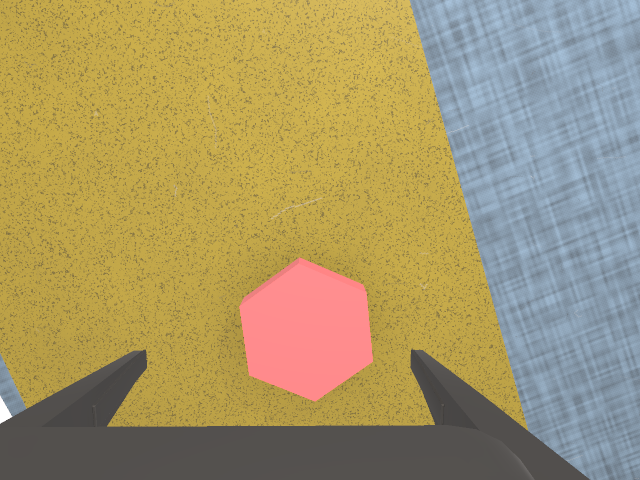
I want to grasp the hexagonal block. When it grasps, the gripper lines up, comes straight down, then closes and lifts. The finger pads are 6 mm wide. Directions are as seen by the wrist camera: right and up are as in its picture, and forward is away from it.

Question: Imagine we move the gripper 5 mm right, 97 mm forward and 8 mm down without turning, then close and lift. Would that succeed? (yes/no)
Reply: yes

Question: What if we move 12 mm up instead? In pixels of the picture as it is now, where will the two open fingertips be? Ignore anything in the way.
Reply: (146, 319) and (410, 319)

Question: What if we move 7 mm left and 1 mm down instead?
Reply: (126, 361) and (390, 361)

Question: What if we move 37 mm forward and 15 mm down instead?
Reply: (182, 372) and (392, 371)
